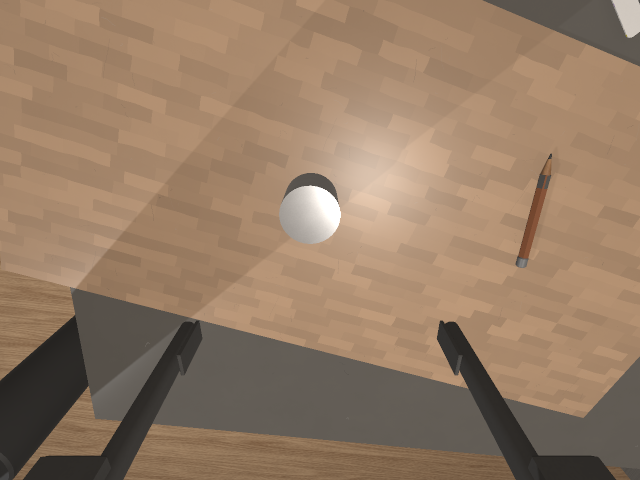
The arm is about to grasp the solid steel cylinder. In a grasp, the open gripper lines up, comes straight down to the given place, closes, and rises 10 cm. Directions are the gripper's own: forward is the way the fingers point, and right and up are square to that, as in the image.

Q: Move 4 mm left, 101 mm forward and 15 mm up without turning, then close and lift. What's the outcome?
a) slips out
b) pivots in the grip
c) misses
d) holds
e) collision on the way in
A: d
